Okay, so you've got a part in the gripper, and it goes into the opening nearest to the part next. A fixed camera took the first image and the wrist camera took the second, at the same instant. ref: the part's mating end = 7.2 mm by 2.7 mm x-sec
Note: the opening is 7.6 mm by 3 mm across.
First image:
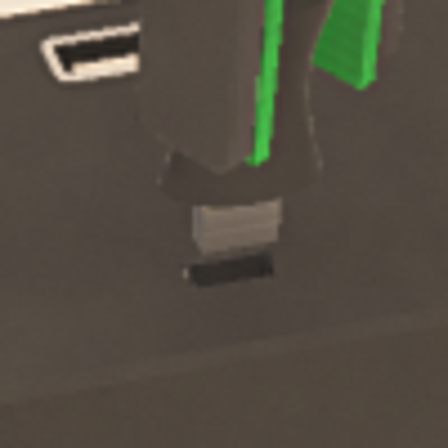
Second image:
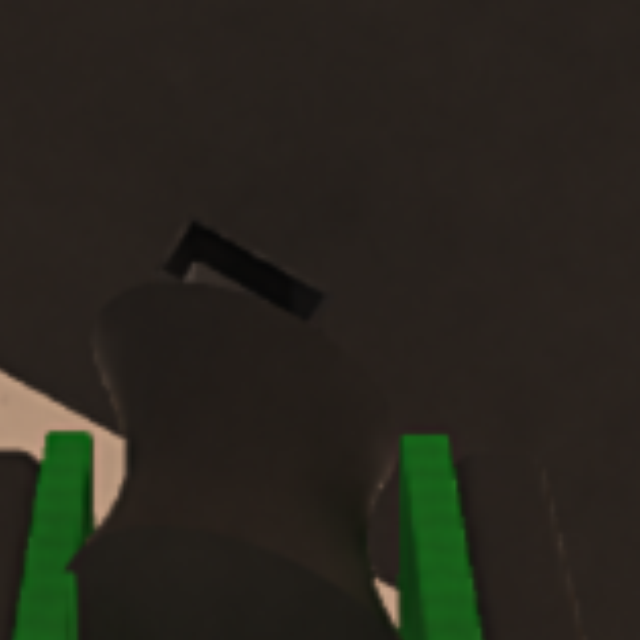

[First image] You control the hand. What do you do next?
It's lined up and straight, so push it straight in.

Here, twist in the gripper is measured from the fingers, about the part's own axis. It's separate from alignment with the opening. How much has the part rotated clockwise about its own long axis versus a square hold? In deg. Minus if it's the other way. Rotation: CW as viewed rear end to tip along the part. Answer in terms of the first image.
31.1
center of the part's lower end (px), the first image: (234, 238)
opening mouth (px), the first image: (230, 267)
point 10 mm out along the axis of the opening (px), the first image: (238, 184)
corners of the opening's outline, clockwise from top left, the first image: (185, 263), (264, 249), (275, 271), (196, 285)
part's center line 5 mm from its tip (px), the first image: (237, 197)
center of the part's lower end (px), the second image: (245, 317)
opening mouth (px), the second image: (243, 285)
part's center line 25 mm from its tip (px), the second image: (246, 602)
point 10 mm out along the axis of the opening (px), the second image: (244, 378)
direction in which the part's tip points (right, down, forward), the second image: [0.05, -0.26, 0.97]
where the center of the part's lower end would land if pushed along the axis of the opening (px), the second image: (245, 286)
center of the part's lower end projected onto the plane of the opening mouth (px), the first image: (231, 267)

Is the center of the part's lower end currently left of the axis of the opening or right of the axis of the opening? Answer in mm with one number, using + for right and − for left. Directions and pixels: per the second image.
0.1
